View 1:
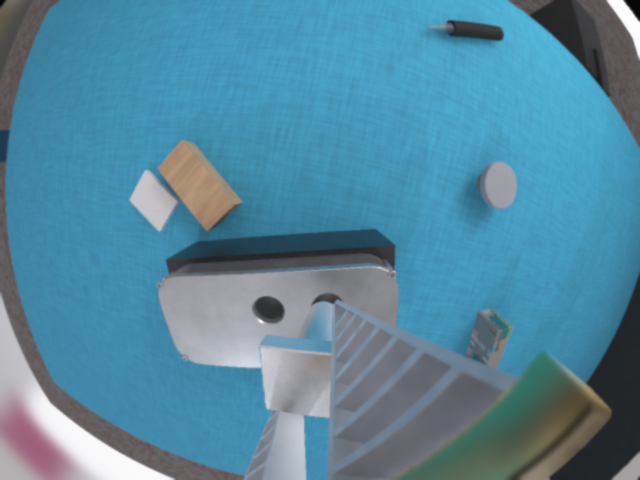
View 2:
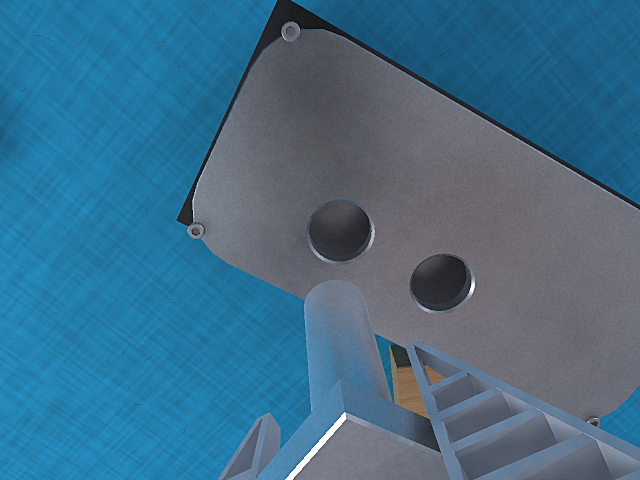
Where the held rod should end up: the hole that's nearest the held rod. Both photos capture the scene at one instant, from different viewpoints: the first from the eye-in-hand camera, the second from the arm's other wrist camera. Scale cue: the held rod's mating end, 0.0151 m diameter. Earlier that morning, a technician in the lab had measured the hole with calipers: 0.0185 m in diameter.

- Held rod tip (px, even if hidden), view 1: (324, 314)
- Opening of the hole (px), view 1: (327, 308)
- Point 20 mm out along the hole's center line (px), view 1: (329, 327)
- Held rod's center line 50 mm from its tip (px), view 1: (306, 382)
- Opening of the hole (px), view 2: (340, 232)
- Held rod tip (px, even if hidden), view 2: (333, 301)
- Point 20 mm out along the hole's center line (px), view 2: (345, 255)
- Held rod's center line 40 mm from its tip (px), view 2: (356, 432)
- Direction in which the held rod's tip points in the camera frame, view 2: [-0.07, -0.45, 0.89]
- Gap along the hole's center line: 24.7 mm
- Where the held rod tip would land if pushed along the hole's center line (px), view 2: (330, 266)
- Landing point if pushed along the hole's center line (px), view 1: (323, 292)

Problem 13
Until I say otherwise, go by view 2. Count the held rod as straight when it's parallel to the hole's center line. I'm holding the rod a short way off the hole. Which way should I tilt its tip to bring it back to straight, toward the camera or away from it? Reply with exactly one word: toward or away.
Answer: away

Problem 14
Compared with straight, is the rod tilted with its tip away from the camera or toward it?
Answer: It's tilted with its tip toward the camera.

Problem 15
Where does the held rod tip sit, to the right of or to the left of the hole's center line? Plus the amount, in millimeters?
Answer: Left, 4.5 mm

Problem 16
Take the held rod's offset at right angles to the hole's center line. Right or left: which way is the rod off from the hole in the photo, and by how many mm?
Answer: Left, 4.5 mm

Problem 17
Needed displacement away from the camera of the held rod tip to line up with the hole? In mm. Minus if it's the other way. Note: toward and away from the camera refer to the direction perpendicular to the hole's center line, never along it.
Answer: -9.8

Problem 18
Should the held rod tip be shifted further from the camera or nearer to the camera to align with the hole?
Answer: Nearer

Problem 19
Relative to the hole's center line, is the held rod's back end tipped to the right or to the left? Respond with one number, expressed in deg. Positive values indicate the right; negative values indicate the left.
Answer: 2

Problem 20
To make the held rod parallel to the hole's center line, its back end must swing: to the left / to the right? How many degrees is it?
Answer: Left, 2°
